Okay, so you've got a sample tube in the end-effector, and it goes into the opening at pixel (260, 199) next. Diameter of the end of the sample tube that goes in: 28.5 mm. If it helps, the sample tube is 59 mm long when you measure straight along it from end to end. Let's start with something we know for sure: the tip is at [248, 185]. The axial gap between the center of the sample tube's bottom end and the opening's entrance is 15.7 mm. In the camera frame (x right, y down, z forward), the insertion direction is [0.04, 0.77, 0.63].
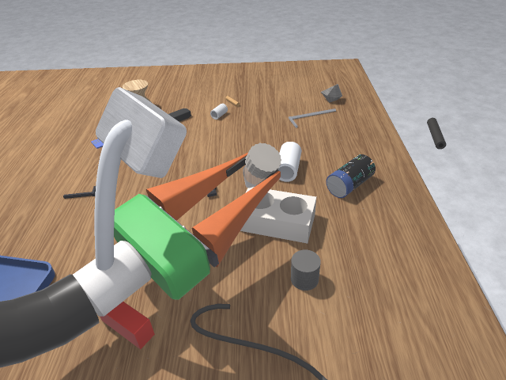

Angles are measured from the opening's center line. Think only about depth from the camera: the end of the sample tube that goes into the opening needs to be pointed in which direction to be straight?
Toward the camera
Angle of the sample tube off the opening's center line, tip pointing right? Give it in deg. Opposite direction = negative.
-19
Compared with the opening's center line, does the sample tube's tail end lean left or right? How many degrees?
Right, 19 degrees
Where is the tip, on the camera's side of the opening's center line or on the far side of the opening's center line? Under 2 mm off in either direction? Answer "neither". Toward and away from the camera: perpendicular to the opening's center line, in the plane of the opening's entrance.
Far side
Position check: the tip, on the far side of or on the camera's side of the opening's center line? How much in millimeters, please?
Far side, 8.4 mm
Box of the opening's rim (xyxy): [247, 191, 274, 208]
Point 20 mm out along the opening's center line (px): [260, 186]
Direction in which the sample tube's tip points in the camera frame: [-0.31, 0.48, 0.82]
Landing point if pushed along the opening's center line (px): [249, 195]
